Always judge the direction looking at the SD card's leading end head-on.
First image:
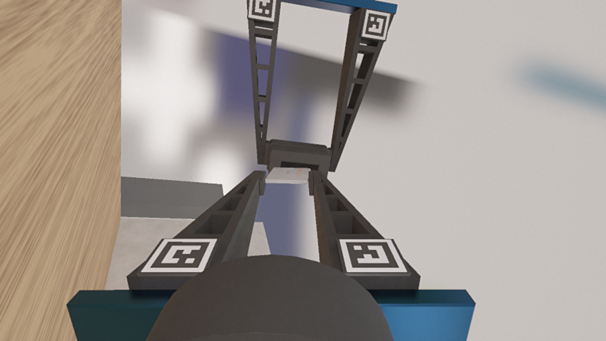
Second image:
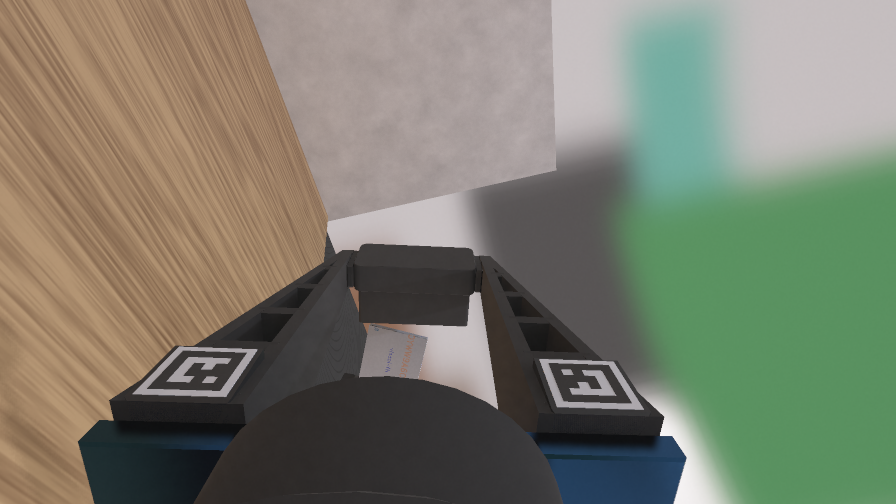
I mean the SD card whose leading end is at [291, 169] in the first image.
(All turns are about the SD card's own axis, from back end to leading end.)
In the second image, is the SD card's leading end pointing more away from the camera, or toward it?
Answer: toward
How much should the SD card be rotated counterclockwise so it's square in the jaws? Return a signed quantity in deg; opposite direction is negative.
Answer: 0
